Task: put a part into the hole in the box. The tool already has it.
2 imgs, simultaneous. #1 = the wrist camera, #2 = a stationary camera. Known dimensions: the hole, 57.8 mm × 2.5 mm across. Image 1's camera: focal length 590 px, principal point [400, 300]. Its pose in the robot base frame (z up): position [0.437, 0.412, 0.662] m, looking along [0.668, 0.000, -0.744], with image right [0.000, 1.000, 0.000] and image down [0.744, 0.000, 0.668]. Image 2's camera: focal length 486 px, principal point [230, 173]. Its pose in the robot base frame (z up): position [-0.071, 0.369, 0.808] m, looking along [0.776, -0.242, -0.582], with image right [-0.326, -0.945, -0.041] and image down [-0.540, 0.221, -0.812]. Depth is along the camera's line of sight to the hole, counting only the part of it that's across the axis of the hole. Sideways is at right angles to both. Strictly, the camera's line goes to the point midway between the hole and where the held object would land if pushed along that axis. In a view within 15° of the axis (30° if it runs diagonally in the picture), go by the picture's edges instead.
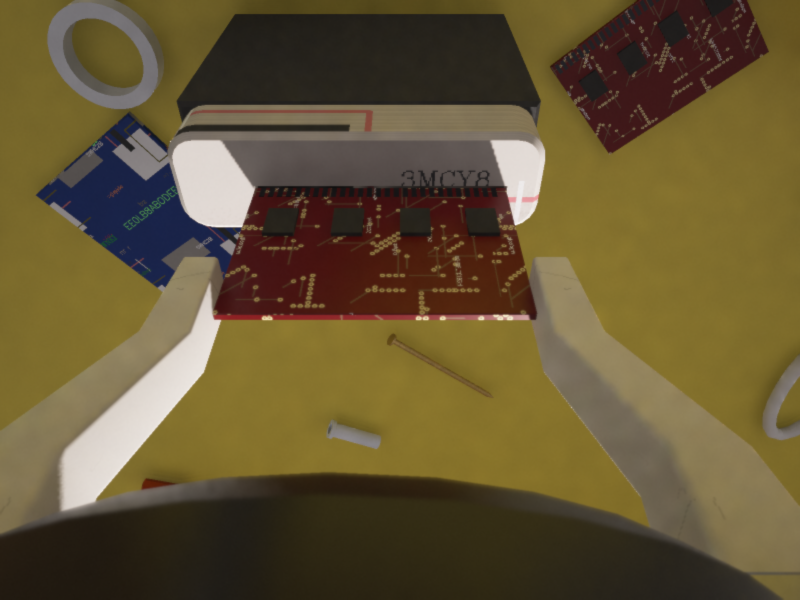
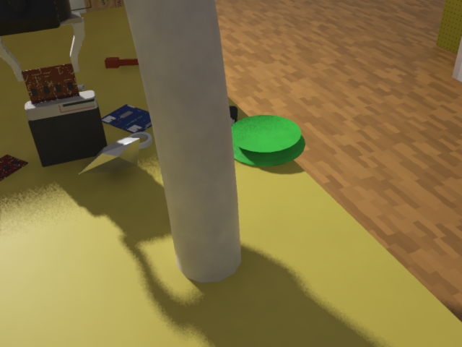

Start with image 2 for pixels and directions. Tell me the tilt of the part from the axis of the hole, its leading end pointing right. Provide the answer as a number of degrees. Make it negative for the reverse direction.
0.0
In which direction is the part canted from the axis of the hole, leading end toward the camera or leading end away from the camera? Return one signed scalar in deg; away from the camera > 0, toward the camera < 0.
-0.1
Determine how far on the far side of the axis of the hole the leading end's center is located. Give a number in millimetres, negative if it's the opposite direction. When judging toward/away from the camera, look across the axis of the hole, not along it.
0
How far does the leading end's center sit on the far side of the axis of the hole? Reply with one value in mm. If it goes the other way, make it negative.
0
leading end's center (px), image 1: [380, 190]
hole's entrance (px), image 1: [380, 190]
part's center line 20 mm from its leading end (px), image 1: [378, 242]
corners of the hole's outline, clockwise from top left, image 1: [253, 185], [507, 185], [506, 195], [255, 195]
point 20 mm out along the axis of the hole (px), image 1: [378, 242]
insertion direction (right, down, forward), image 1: [0.00, -0.67, 0.74]
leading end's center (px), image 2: [56, 99]
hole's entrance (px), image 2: [56, 99]
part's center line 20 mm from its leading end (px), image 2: [51, 84]
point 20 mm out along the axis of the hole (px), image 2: [51, 84]
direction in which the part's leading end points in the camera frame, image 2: [0.04, 0.81, 0.58]
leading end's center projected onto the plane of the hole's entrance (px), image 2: [56, 99]
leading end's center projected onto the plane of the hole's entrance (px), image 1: [380, 190]
